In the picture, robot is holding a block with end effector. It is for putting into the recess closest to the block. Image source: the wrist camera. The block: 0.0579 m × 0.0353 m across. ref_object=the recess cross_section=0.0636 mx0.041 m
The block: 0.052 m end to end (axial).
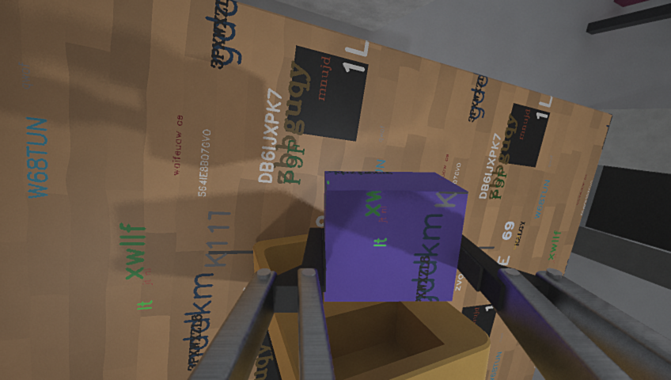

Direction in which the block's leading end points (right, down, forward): [-0.02, 0.97, 0.26]
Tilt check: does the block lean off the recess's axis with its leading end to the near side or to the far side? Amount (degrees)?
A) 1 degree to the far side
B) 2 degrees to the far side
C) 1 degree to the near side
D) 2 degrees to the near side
B
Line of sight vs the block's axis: 58 degrees
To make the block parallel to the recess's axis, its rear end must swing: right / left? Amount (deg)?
1 degree left
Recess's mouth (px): (370, 333)
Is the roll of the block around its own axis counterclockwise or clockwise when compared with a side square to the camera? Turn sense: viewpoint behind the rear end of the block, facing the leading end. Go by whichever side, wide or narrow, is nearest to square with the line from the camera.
Counterclockwise
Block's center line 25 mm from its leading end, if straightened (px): (382, 233)
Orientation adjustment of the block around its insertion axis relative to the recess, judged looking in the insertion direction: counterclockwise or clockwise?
counterclockwise
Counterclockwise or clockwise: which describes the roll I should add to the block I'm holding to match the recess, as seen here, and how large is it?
Counterclockwise, 20°.
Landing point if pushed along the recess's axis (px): (378, 334)
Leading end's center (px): (380, 279)
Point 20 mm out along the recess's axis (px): (371, 300)
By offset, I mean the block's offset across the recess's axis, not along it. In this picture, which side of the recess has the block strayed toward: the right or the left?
It has strayed toward the right.
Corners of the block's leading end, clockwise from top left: (323, 261), (424, 261), (452, 301), (324, 302)
